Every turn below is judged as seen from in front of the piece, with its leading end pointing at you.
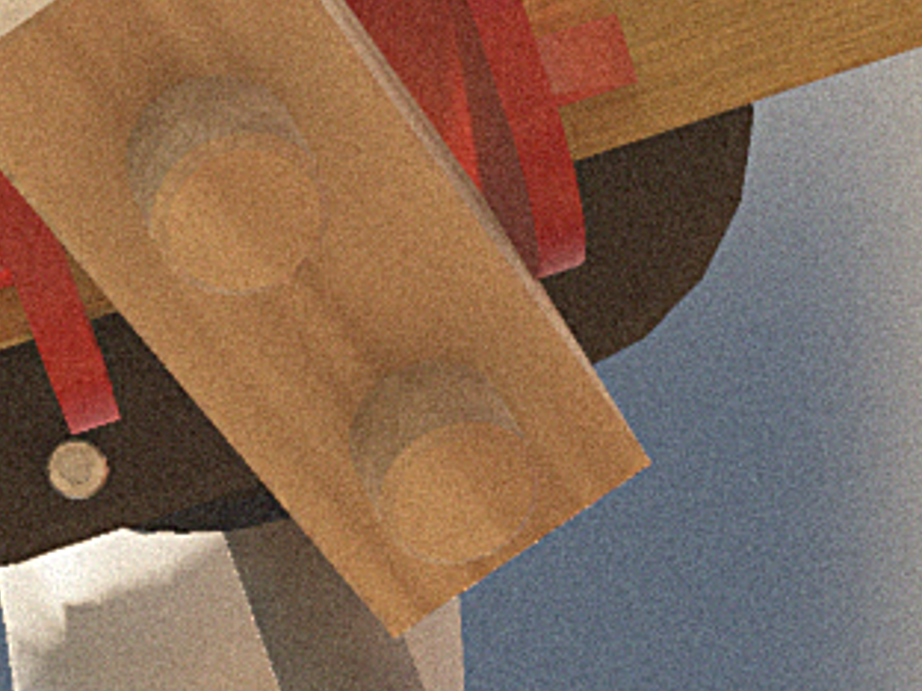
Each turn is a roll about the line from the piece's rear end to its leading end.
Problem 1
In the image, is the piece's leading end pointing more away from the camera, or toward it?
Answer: toward
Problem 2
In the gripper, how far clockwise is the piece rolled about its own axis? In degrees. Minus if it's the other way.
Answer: -18.2
